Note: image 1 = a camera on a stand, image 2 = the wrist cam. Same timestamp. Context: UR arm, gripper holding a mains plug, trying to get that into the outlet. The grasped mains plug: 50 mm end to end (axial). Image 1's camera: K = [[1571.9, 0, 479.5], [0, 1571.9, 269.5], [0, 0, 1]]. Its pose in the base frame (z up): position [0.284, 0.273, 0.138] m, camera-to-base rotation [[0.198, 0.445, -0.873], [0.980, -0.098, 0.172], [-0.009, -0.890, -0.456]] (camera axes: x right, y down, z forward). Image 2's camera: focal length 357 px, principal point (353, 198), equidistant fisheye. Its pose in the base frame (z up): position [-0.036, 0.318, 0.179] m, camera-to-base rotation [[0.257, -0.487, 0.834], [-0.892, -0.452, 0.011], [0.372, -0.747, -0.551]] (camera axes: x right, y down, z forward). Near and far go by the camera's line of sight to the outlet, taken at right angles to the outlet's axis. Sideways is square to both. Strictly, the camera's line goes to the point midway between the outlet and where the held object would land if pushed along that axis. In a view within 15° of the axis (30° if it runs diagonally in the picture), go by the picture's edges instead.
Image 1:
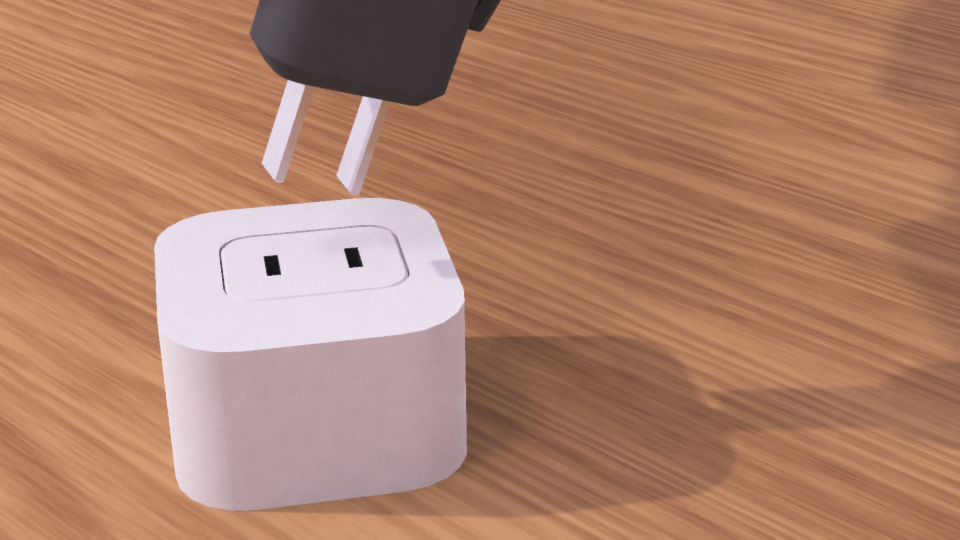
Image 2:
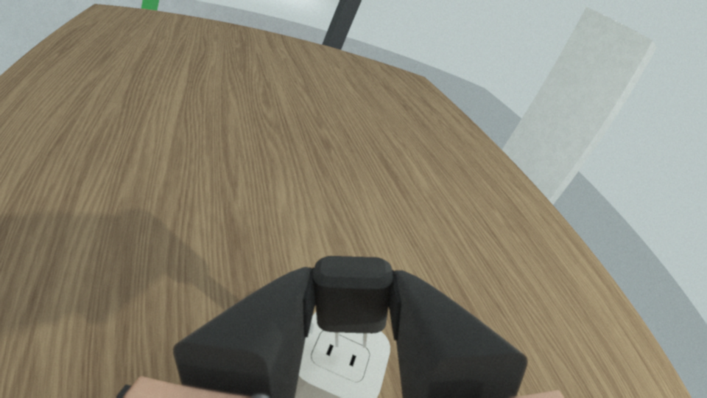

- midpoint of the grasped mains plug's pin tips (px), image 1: (310, 180)
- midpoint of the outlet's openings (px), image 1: (313, 261)
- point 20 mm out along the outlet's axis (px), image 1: (305, 142)
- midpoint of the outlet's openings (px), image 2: (341, 355)
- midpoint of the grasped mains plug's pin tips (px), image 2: (350, 342)
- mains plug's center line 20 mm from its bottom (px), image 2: (351, 316)
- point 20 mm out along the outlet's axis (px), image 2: (356, 336)
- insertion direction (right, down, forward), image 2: [-0.37, 0.75, 0.55]
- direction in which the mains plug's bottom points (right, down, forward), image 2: [-0.02, 0.84, 0.54]
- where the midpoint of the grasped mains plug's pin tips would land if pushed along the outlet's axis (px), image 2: (340, 355)
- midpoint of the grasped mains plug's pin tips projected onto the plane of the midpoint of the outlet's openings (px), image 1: (315, 260)

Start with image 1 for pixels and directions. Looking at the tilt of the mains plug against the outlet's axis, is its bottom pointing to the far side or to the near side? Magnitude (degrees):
3° to the near side

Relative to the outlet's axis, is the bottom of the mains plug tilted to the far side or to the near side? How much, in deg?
3° to the near side

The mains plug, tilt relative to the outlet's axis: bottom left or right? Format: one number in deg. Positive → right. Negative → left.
-21

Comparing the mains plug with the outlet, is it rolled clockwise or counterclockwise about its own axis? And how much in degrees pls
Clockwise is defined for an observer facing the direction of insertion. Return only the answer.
14° counterclockwise

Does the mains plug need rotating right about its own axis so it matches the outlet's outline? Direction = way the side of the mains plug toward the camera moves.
no

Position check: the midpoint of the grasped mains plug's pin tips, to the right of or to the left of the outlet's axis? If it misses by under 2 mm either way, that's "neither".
neither

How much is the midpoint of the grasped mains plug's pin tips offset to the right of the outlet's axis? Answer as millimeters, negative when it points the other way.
0.3

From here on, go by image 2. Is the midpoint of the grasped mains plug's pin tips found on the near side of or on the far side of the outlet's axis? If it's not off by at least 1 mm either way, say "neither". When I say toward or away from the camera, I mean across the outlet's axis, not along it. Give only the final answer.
neither

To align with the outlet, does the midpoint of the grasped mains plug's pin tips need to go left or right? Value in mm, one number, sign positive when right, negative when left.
0.3

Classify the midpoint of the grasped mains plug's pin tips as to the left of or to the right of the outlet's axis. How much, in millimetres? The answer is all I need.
0.3 mm left
